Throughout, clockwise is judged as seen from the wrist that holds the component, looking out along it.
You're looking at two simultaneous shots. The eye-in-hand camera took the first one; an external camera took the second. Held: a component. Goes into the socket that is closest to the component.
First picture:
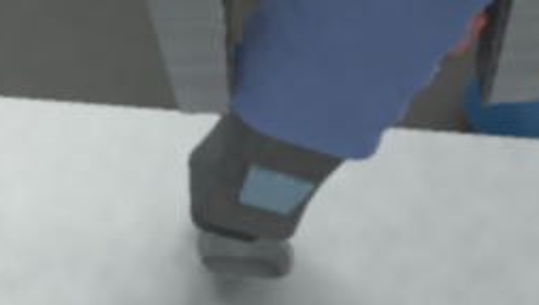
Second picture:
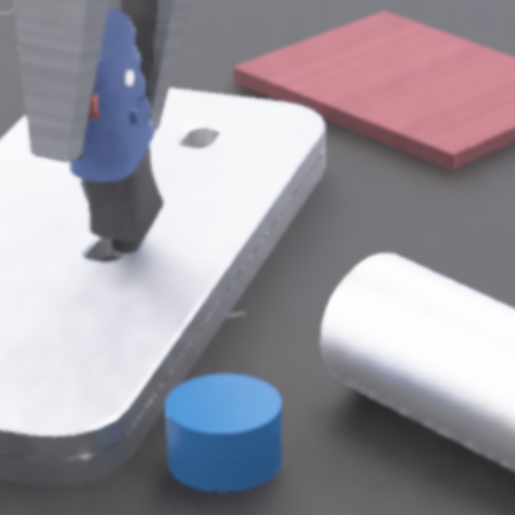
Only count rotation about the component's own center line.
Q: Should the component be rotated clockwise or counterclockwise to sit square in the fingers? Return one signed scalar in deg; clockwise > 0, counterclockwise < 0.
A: 3

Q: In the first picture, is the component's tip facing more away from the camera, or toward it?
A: away

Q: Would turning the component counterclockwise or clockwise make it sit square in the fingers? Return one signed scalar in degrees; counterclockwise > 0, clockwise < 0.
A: -3
